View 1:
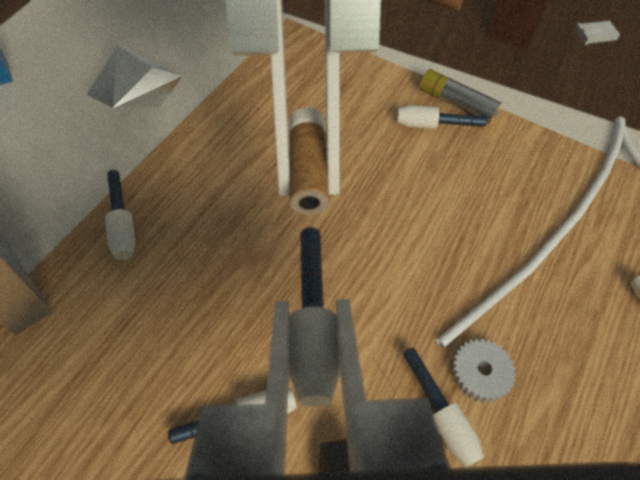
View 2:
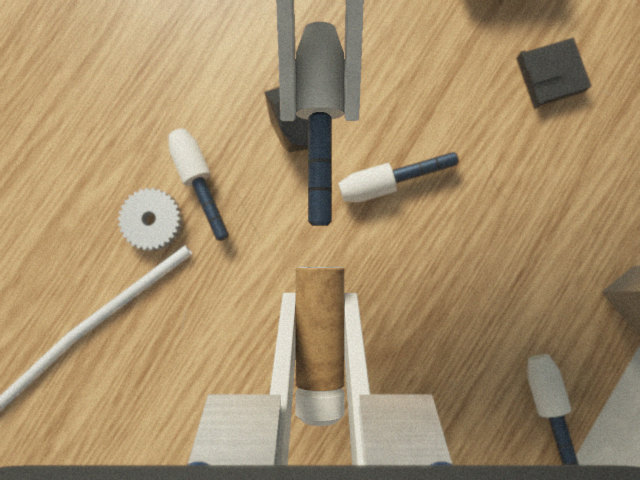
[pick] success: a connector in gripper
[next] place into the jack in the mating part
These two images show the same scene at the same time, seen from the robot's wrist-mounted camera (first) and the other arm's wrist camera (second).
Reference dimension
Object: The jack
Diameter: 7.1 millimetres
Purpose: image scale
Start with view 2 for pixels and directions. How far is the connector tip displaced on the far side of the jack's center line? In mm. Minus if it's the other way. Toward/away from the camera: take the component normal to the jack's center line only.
0.0

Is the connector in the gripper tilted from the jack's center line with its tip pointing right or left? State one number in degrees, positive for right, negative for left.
0.0

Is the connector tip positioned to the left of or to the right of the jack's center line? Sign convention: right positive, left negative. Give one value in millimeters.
0.0
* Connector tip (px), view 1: (310, 231)
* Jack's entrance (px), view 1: (309, 203)
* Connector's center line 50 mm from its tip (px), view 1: (315, 388)
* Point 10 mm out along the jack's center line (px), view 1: (310, 227)
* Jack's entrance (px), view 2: (319, 267)
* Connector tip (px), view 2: (320, 225)
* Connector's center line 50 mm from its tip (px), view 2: (320, 40)
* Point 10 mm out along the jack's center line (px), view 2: (319, 230)
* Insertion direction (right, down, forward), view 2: [0.00, 1.00, -0.03]
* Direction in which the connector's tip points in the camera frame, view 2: [0.00, 1.00, -0.03]
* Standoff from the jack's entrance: 11.2 mm
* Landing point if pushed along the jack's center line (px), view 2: (320, 267)
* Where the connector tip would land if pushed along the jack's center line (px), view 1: (309, 203)
